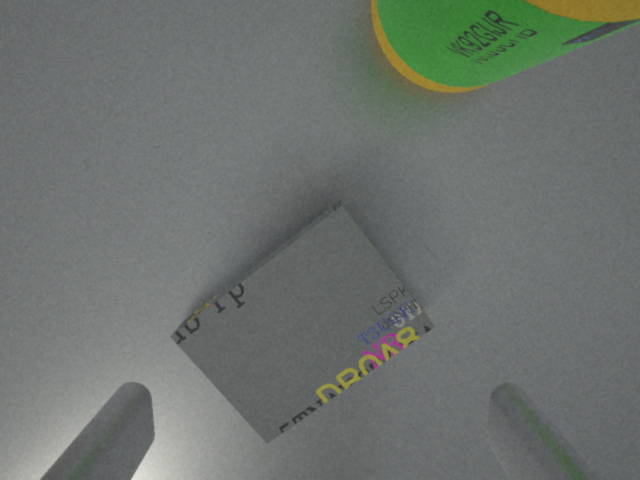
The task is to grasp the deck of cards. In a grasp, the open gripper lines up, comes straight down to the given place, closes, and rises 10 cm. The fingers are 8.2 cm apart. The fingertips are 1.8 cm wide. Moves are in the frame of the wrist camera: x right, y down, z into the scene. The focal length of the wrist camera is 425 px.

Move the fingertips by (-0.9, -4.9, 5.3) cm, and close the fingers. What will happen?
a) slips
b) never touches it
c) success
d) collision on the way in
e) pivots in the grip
b

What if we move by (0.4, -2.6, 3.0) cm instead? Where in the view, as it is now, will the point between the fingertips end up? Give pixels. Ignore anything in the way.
(334, 293)

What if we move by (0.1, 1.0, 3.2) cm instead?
(322, 403)

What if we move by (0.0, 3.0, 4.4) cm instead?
(320, 448)

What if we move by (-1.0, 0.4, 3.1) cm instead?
(289, 385)

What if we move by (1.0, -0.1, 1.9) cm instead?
(356, 383)

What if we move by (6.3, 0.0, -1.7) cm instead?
(624, 447)
